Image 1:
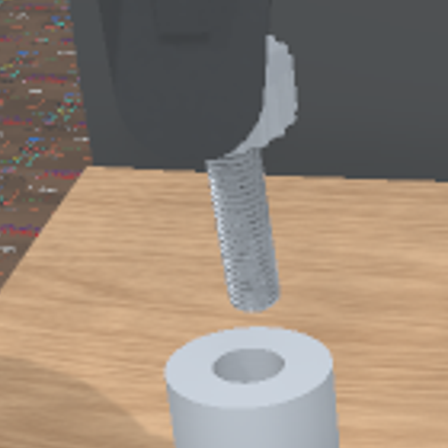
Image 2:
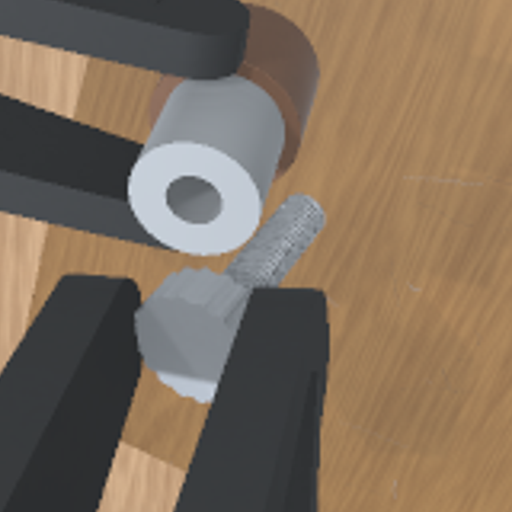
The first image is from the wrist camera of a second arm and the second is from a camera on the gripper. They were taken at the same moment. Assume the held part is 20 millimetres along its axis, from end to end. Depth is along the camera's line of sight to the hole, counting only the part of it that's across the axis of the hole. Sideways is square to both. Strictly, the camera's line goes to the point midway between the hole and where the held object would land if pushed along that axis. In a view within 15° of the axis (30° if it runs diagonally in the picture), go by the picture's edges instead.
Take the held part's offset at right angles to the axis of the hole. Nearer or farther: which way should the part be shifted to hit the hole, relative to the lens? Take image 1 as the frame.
Nearer
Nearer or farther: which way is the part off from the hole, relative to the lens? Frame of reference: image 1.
Farther
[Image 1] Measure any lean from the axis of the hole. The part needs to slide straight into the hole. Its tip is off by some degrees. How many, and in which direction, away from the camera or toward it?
15 degrees, away from the camera.
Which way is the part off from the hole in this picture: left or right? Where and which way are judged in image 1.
right
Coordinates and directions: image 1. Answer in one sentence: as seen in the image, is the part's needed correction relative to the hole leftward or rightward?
Its needed correction is leftward.
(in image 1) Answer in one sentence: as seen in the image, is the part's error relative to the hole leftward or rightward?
Its error is rightward.
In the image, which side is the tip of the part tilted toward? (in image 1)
Right
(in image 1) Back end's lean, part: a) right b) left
b
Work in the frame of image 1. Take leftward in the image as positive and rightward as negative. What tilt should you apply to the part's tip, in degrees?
3°
